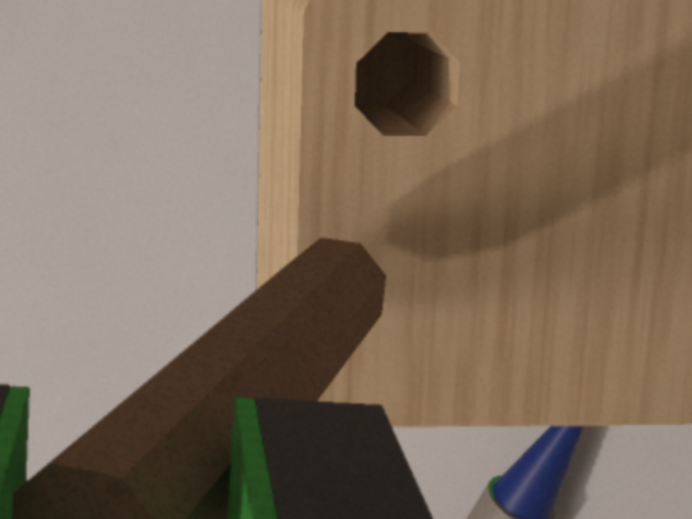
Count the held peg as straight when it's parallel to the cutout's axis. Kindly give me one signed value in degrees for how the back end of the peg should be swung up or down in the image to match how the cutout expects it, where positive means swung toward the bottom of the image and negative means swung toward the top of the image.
+2°
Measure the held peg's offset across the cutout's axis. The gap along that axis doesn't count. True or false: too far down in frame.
True
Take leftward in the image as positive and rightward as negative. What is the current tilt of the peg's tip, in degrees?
-21°
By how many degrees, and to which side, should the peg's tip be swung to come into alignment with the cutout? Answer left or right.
21 degrees, left
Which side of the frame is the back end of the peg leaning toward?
Left
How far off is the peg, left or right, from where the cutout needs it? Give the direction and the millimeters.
11 mm left
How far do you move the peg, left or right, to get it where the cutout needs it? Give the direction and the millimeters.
11 mm right
